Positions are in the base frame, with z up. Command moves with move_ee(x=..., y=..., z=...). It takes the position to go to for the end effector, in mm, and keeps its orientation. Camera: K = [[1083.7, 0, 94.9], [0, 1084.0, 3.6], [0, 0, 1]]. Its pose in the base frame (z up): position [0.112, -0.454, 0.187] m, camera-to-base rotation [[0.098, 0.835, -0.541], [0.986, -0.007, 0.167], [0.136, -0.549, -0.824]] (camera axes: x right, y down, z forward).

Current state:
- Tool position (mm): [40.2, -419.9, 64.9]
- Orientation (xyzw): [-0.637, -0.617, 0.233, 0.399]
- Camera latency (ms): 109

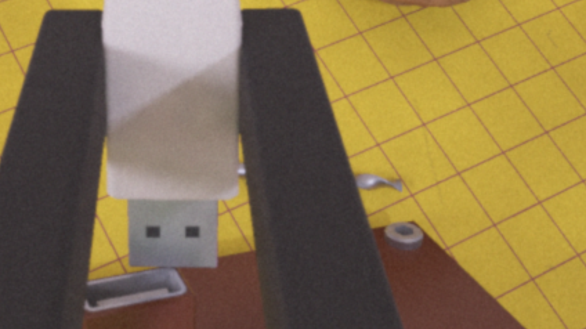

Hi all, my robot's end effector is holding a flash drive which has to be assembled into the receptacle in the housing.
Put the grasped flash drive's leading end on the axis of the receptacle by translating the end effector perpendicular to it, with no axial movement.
move_ee(x=44.9, y=-426.7, z=67.7)
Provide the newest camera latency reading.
109 ms
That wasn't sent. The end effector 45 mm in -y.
move_ee(x=40.2, y=-464.9, z=64.9)
